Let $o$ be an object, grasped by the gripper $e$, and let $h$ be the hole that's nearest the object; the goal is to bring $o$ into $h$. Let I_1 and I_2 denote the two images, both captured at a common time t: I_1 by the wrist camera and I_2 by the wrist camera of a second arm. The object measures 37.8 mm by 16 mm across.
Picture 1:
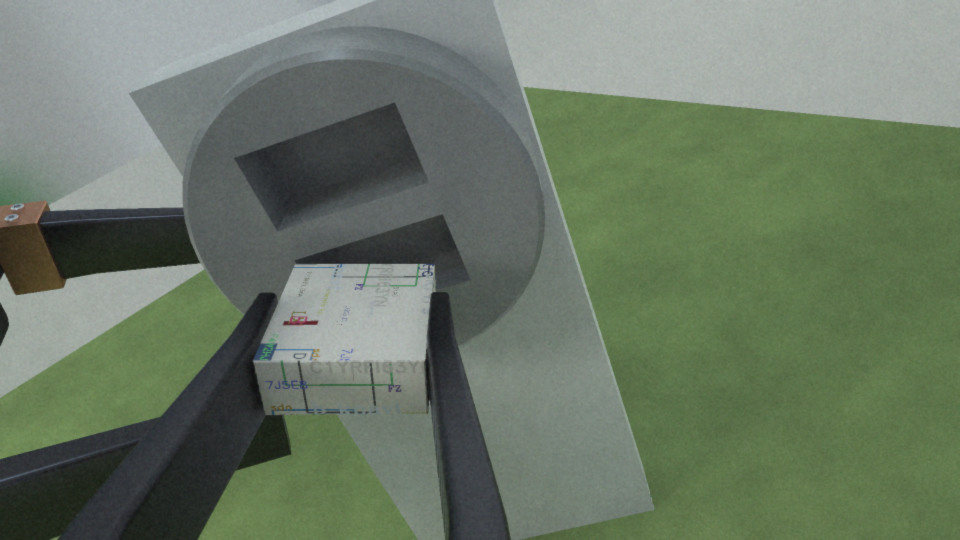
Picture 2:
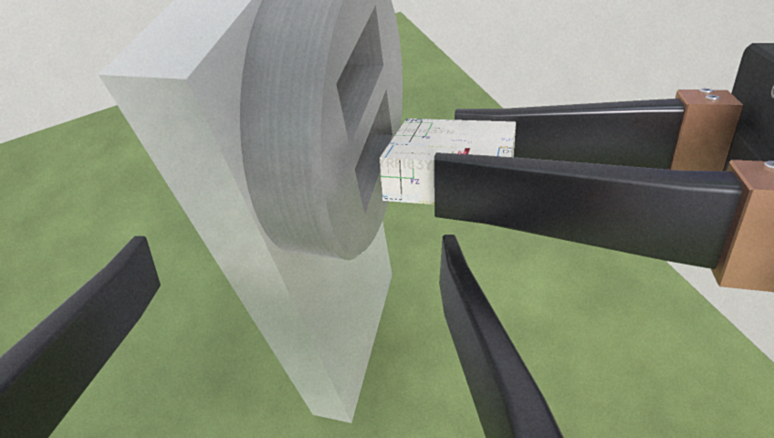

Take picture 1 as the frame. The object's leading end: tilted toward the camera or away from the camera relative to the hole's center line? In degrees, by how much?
2.0 deg away

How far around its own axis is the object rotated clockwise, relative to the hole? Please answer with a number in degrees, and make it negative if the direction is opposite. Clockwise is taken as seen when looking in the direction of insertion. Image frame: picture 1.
19.0

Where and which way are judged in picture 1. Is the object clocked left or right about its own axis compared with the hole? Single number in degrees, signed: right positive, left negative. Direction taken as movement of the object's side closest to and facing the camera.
19.0

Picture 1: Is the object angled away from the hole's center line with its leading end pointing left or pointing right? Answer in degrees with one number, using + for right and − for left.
0.9

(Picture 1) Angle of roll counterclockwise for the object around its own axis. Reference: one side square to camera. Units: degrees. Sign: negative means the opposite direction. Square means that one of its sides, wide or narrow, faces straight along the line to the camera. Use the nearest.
16.4

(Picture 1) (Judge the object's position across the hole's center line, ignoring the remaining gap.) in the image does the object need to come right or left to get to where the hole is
right

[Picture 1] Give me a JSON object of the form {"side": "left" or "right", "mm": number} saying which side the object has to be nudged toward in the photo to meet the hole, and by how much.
{"side": "right", "mm": 3}

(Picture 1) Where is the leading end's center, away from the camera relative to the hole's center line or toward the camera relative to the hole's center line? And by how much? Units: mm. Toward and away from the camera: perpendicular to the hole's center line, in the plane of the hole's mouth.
1 mm away
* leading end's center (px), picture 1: [367, 288]
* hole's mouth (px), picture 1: [383, 270]
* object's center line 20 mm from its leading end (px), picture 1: [356, 331]
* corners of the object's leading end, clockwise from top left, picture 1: [295, 263], [434, 263], [436, 311], [303, 312]
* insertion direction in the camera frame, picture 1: [-0.01, -0.55, 0.83]
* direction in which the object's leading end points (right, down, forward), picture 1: [-0.01, -0.52, 0.85]
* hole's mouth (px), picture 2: [375, 150]
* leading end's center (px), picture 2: [394, 156]
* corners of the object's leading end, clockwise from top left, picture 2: [405, 118], [407, 156], [382, 200], [379, 157]
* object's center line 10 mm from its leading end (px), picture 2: [421, 158]
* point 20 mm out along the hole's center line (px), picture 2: [428, 154]
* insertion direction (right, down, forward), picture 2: [-0.97, -0.11, 0.23]
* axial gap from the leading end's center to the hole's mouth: 8 mm
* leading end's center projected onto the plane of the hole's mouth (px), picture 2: [373, 155]
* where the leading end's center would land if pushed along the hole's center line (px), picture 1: [371, 271]

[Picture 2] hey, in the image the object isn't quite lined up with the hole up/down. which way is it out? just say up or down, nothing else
down

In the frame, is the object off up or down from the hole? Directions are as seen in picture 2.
down
